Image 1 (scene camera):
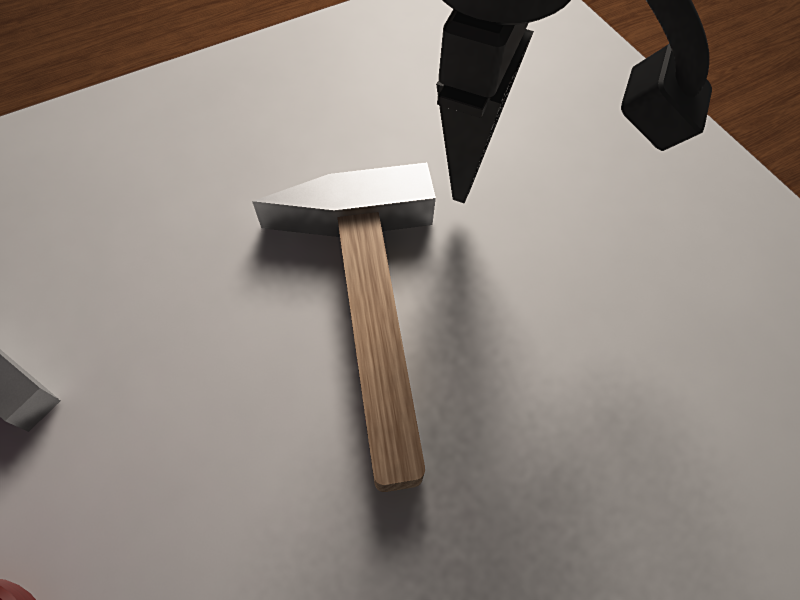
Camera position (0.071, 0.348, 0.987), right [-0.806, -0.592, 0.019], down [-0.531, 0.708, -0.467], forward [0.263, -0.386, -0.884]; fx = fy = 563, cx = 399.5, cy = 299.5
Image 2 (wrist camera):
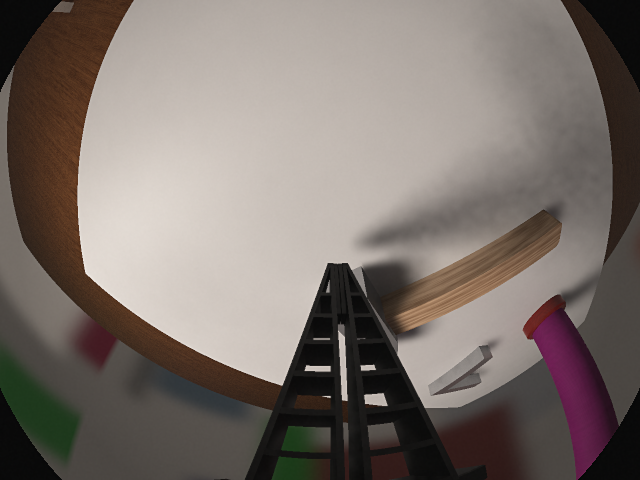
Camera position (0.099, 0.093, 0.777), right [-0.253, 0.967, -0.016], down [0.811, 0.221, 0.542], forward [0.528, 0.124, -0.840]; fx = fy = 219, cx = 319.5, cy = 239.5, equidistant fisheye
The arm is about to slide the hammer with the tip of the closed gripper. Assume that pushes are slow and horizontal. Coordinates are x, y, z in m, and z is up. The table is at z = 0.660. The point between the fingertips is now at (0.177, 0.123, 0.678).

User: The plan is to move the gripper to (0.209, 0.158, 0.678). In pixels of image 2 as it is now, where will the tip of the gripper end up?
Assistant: (370, 310)

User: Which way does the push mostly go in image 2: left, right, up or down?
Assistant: down

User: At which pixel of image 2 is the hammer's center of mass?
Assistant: (380, 320)

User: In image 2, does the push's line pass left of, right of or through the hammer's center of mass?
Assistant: Through it

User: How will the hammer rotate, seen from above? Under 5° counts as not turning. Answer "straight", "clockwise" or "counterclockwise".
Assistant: straight
